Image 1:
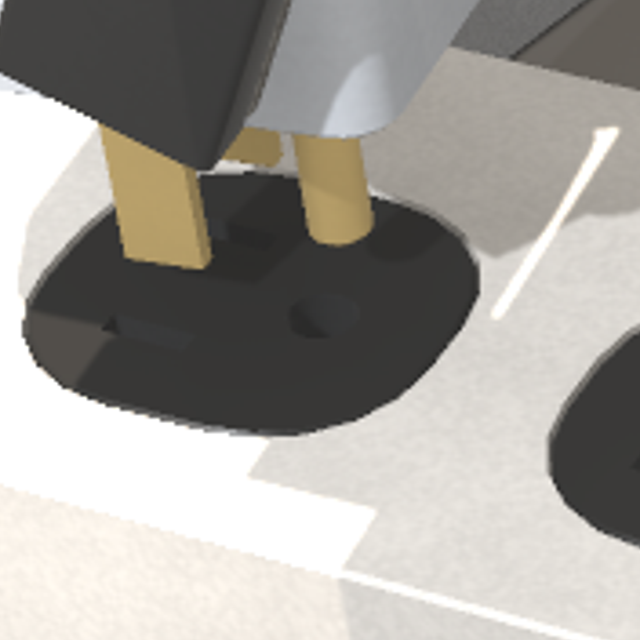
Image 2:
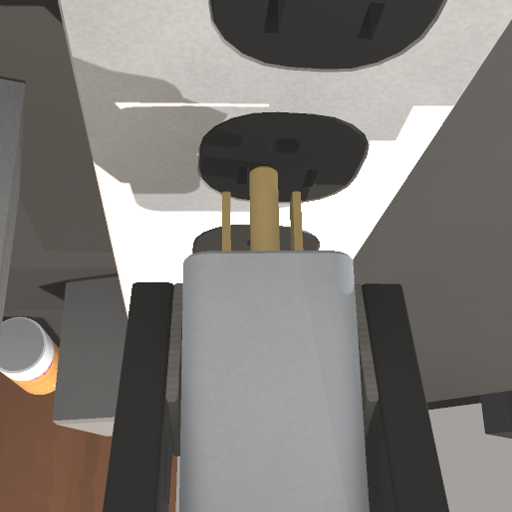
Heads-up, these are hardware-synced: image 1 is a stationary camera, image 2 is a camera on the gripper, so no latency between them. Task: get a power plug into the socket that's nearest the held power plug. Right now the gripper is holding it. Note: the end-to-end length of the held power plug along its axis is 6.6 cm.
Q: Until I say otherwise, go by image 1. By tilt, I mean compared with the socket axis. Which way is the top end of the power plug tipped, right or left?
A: It's tipped left.
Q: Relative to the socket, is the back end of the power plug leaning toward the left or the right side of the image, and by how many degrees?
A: Toward the left side, 3 degrees
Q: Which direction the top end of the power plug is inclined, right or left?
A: It is inclined to the left.
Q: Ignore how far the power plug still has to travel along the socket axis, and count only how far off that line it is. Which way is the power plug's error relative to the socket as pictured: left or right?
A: Right
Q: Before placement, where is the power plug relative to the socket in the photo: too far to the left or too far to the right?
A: It's too far to the right.
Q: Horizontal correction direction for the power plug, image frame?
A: left
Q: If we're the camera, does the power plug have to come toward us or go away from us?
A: toward us
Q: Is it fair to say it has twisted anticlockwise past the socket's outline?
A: Yes
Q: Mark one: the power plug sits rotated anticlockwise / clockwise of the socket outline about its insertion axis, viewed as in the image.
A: anticlockwise
